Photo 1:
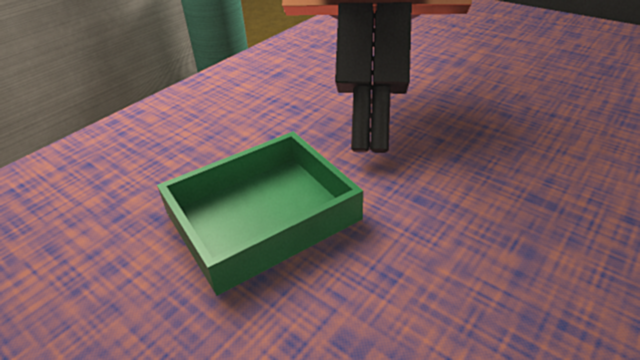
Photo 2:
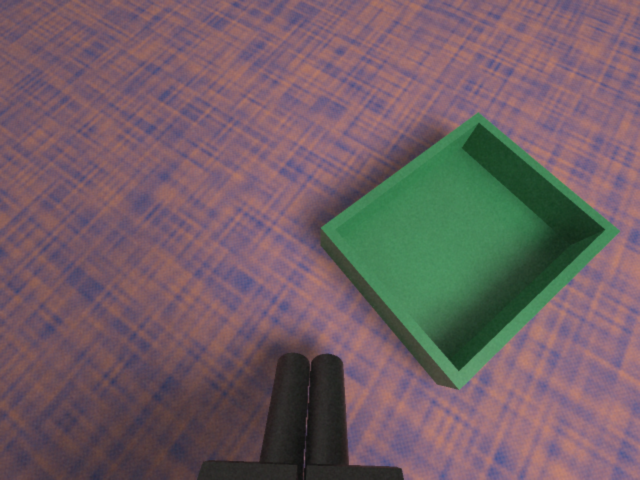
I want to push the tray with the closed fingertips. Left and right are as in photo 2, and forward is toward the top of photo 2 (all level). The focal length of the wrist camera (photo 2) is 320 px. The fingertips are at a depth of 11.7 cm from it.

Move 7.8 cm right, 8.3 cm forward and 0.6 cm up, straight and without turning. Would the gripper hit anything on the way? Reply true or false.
true

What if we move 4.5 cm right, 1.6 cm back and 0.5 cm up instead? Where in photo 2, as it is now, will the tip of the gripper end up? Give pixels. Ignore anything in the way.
(445, 414)

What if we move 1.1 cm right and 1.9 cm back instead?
(340, 422)
